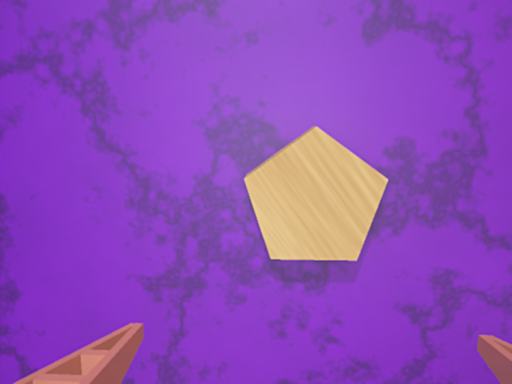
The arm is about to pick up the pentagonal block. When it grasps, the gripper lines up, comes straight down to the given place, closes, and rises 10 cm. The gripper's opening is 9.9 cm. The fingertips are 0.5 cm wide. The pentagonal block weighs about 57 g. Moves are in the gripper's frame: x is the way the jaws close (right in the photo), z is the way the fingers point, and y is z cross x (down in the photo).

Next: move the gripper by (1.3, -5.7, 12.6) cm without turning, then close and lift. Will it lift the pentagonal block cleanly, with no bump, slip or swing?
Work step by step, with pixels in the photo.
Open fingertips: (232, 133) and (401, 135)
Their height above the table: 1.2 cm
Way in: clear.
The fingers overlap it by 1.0 cm from their tips.
They meet a corner or a slope.
That's too steep for friction to hold.
Answer: No

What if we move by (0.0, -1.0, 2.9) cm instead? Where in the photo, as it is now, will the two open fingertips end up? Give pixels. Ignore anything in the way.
(168, 264) and (440, 271)

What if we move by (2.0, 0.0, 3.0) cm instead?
(221, 291) and (491, 299)

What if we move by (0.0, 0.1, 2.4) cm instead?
(165, 298) and (443, 306)

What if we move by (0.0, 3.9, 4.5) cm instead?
(182, 358) and (413, 367)

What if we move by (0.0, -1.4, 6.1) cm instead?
(187, 231) and (410, 236)

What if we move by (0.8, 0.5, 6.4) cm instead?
(206, 270) and (422, 276)
